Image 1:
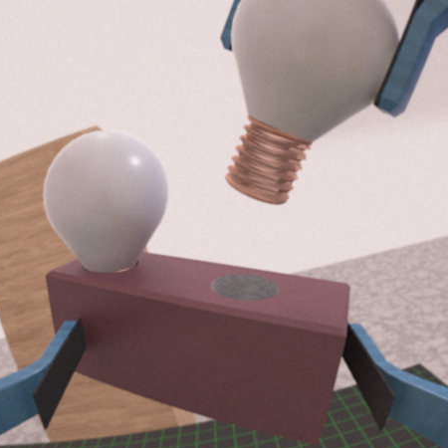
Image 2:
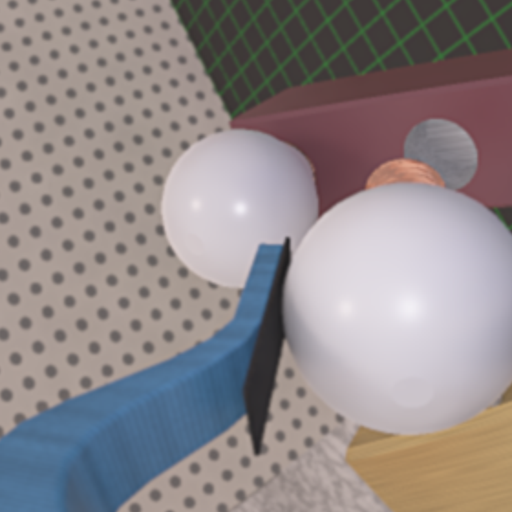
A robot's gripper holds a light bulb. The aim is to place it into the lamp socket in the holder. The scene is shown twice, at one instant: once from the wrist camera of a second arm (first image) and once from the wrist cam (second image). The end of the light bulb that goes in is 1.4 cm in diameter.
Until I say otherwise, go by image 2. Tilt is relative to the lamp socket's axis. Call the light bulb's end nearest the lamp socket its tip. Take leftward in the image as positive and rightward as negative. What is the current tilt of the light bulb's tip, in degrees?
21°

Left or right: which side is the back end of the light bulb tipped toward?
Right

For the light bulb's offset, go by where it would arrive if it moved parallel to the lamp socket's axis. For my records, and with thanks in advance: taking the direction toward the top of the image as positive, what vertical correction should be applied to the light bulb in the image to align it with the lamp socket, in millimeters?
-1 mm
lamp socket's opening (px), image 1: [245, 286]
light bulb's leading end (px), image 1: [255, 189]
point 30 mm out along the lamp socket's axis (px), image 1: [252, 144]
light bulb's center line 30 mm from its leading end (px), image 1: [311, 50]
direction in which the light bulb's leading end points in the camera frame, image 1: [-0.31, 0.79, 0.53]
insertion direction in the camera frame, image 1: [-0.02, 0.93, 0.36]
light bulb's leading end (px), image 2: [405, 195]
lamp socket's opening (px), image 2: [440, 156]
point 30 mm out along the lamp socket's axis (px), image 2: [381, 225]
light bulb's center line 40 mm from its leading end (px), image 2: [410, 349]
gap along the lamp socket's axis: 21 mm
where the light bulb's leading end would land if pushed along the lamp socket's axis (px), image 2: [442, 151]
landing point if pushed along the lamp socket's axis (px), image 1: [250, 285]

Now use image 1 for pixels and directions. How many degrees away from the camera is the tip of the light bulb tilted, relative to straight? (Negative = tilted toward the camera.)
11°

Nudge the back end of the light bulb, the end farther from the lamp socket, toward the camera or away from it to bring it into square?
Away from it

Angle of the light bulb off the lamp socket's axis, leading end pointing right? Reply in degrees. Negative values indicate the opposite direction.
-18

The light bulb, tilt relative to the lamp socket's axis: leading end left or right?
left
